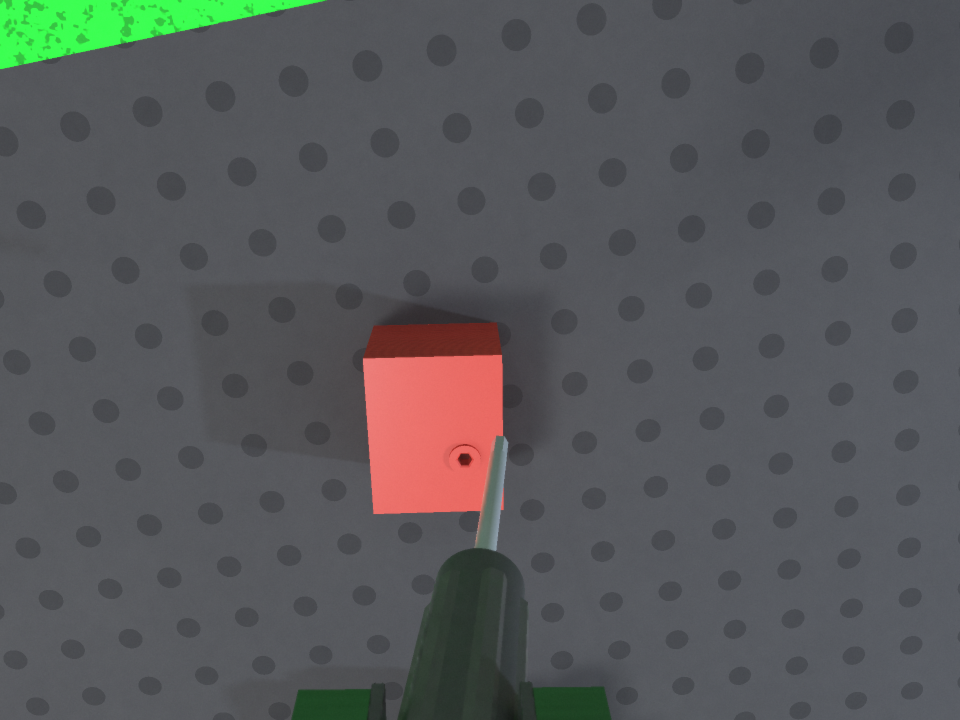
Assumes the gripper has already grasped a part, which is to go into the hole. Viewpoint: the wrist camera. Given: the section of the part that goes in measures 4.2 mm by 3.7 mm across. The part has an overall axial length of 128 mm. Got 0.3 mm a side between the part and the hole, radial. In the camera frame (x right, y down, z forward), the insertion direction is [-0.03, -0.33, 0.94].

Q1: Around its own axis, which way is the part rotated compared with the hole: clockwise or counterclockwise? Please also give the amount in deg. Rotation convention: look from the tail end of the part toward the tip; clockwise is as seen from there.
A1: clockwise, 2 degrees
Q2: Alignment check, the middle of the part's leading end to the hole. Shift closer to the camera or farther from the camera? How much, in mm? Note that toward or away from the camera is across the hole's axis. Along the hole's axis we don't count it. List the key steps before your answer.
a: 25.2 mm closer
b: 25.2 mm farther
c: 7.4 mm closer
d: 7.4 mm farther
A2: Tip at (500, 442), hole at (464, 460)
Gap along the axis ≈ 41.7 mm
Pushed straight in, it lands at (493, 384)
Its miss has a component of 73.9 px closer to the camera
Scale that way ≈ 2.93 px/mm
Offset = 73.9 / 2.93 = 25.2 mm
Answer: b
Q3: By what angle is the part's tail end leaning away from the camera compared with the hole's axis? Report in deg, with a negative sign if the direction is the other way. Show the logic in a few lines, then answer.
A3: Tip at (500, 442)
50 mm back along its center line: (487, 537)
If it were straight, that would be at (513, 548)
The difference has a component of 12.2 px closer to the camera
At about 4.34 px/mm, that's 12.2 / 4.34 = 2.8 mm
Its tail end leans asin(2.8 / 50) = 3° that way, so its tip points farther from the camera
Answer: -3
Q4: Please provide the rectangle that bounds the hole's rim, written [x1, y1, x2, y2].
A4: [457, 454, 471, 466]
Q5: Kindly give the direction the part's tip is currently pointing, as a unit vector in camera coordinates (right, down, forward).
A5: [0.07, -0.28, 0.96]
